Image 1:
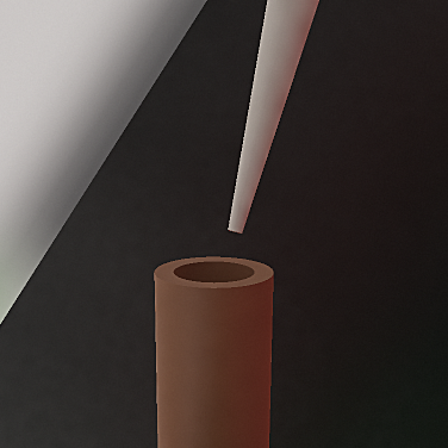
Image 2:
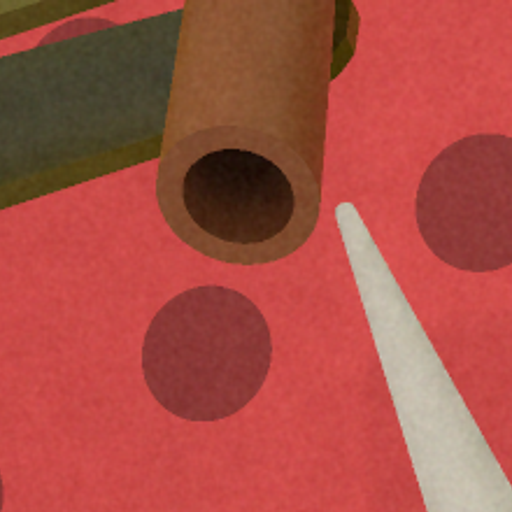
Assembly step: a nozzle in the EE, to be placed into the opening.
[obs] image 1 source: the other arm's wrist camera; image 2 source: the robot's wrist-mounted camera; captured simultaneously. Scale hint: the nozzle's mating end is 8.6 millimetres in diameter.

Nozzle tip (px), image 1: (234,231)
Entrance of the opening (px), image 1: (214,271)
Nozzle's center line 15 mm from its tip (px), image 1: (266,107)
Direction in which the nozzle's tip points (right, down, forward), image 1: [-0.24, 0.96, 0.14]
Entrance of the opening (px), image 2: (238,197)
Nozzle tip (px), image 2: (344,210)
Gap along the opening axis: 3 mm
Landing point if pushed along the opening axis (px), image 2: (345,192)
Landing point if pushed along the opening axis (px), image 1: (234,253)
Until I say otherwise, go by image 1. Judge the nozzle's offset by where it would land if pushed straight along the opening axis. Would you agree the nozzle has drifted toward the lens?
No
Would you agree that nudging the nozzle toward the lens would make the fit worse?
No
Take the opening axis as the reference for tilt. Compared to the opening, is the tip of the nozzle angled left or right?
Left.
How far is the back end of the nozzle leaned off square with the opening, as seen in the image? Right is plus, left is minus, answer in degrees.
14°
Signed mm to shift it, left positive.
2 mm
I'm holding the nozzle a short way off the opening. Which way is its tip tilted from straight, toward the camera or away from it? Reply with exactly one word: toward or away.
toward
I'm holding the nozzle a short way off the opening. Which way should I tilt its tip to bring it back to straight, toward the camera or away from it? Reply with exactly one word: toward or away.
away
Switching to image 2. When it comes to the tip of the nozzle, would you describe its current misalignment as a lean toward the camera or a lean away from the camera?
Toward
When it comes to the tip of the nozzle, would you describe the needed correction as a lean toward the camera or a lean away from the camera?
Away
